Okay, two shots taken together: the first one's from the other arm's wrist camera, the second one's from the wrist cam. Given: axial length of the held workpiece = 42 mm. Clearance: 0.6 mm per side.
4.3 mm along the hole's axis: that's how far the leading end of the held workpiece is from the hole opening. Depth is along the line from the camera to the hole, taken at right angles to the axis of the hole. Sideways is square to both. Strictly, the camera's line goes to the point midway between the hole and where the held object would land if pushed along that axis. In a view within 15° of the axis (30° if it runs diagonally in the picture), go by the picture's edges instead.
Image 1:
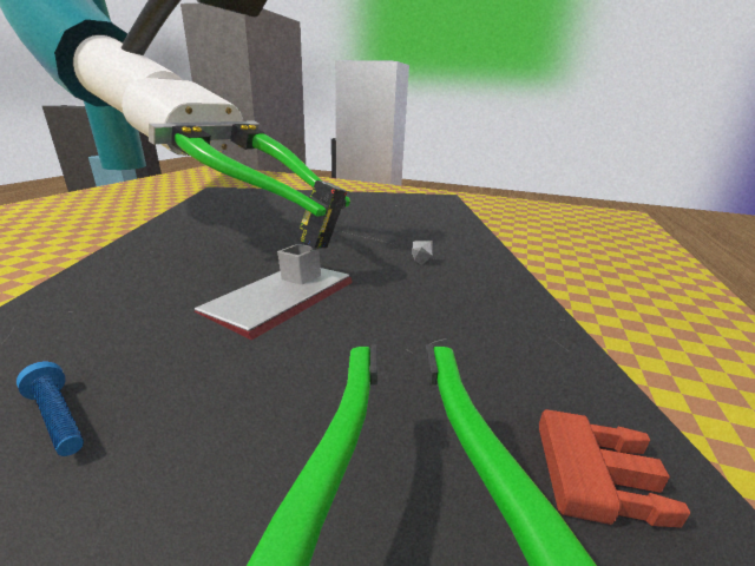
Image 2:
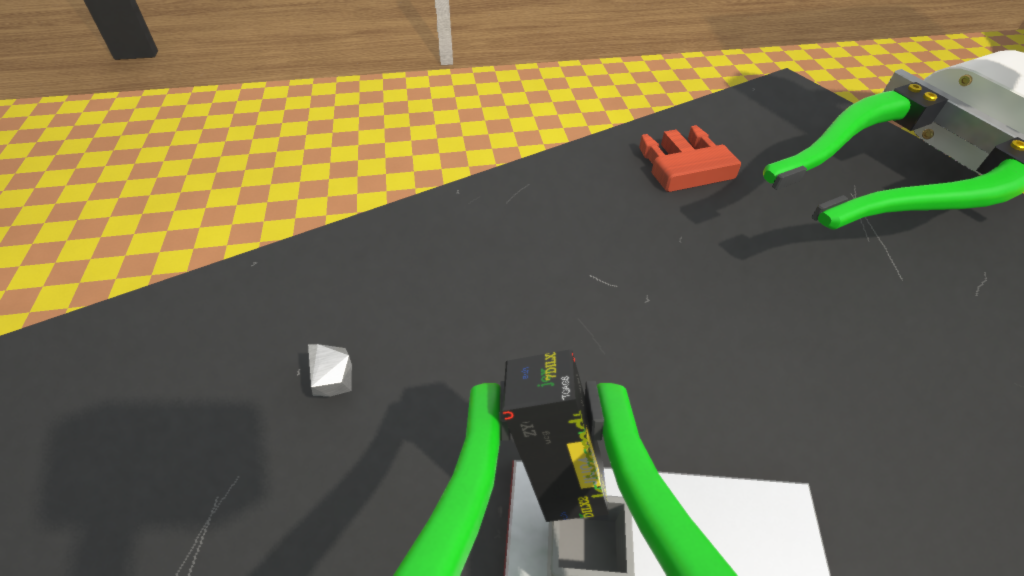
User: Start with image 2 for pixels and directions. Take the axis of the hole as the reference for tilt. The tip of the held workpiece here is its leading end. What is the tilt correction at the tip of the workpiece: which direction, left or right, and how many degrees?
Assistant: Left, 21.3°
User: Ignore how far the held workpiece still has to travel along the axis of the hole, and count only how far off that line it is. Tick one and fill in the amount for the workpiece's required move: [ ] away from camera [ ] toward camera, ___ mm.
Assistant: Toward camera, 7 mm
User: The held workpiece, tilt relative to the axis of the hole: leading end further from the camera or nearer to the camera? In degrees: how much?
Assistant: nearer, 10.7°
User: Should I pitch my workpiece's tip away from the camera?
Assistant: Yes.
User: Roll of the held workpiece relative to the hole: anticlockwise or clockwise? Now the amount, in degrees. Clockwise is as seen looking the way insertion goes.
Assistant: anticlockwise, 4.5°
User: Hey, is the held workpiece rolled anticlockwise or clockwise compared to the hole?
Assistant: anticlockwise
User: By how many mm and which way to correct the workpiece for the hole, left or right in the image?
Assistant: 7 mm right
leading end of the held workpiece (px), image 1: [311, 243]
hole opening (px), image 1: [298, 249]
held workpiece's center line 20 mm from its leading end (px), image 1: [321, 216]
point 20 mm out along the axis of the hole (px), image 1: [295, 221]
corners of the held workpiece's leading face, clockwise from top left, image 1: [297, 239], [310, 239], [325, 247], [313, 248]
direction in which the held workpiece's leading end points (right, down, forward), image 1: [-0.37, 0.89, 0.29]
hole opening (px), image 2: [592, 534]
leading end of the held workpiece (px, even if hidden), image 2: [576, 492]
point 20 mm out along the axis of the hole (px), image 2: [602, 509]
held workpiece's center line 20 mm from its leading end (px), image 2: [559, 441]
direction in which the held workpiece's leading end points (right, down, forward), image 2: [0.26, 0.80, 0.54]
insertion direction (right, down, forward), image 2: [0.00, 0.62, 0.79]
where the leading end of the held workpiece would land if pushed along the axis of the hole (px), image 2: [574, 497]
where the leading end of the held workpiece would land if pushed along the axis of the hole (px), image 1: [312, 249]
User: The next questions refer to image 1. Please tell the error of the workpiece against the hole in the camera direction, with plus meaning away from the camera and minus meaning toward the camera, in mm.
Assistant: -3 mm
